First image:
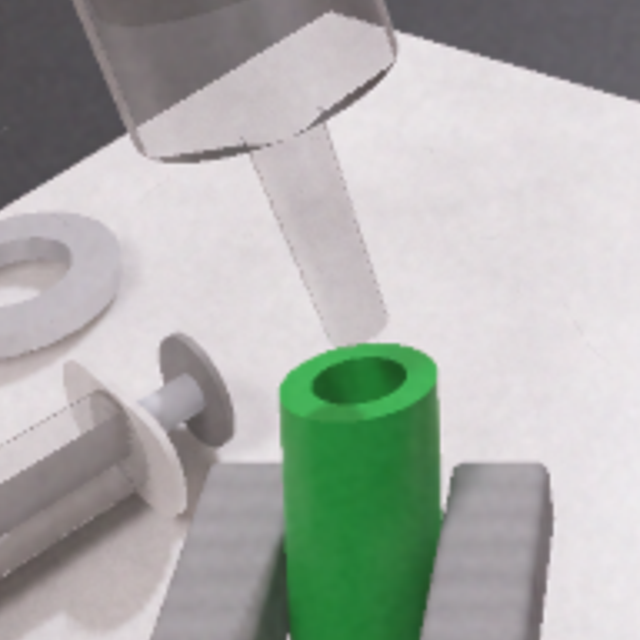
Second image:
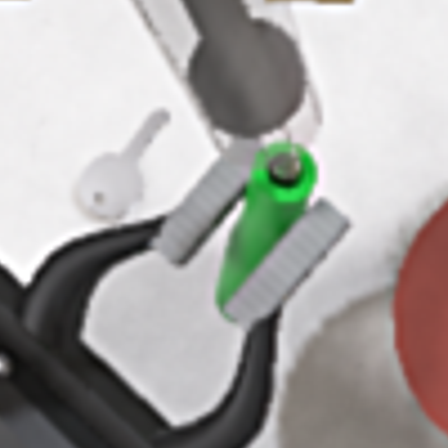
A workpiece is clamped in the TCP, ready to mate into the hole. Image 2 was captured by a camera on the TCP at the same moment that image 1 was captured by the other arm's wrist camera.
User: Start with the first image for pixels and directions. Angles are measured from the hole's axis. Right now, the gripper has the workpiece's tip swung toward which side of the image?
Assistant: Right

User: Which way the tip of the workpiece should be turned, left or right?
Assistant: It should be turned to the left.

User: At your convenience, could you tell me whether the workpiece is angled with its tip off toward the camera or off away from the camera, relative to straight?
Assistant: Away

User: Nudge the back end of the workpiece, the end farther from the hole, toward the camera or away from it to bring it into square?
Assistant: Away from it

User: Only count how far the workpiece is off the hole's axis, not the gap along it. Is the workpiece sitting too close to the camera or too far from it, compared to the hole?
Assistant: Too close
